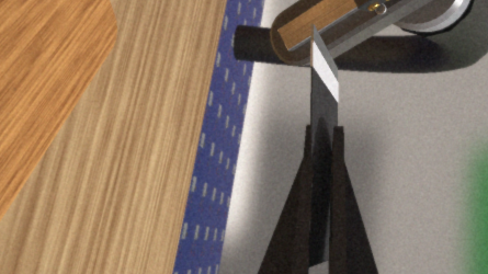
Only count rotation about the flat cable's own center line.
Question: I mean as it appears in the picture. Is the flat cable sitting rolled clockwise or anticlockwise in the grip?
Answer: Anticlockwise
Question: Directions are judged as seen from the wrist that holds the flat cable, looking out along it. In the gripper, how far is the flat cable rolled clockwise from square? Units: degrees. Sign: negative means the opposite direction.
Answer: -13
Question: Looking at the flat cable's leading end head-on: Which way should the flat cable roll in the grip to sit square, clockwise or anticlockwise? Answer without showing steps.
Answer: Anticlockwise
